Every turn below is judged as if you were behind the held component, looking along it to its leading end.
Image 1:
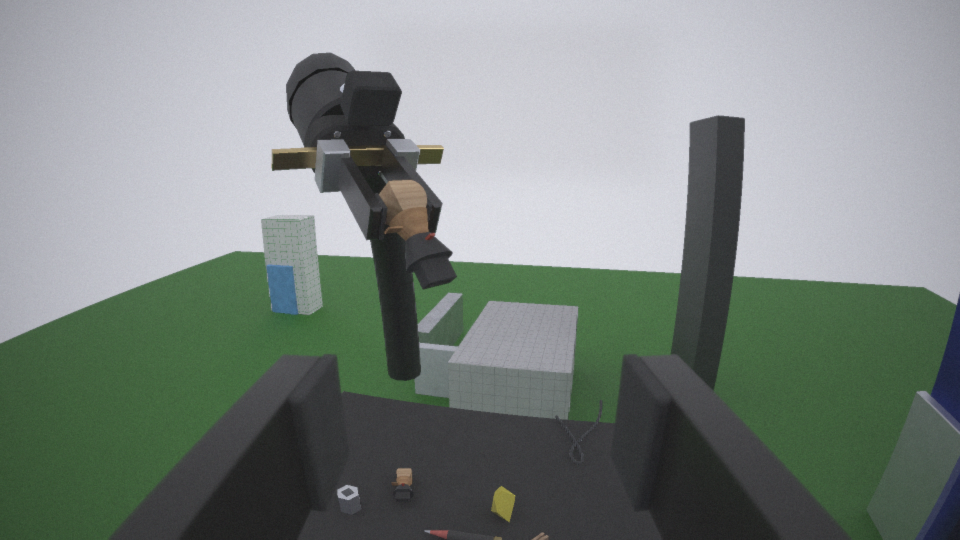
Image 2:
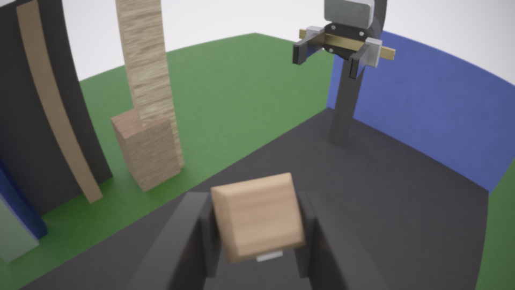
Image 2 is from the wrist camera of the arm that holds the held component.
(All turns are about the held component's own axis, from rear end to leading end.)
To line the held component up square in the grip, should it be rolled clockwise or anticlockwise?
Clockwise
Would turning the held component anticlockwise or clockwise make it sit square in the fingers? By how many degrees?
Clockwise, 12 degrees
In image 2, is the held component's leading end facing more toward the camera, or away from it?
Away
